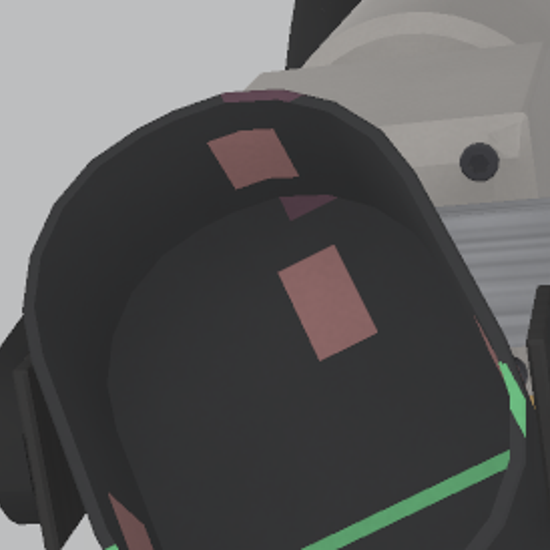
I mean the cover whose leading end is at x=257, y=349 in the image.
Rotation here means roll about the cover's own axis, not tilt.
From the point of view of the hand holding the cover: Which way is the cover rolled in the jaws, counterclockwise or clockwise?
Clockwise
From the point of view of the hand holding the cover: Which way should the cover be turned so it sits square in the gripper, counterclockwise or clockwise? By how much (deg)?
Counterclockwise, 24°
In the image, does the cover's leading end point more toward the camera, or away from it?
Toward
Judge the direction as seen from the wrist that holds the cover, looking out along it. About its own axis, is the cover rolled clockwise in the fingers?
Yes
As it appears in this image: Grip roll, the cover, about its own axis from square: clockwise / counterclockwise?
Counterclockwise
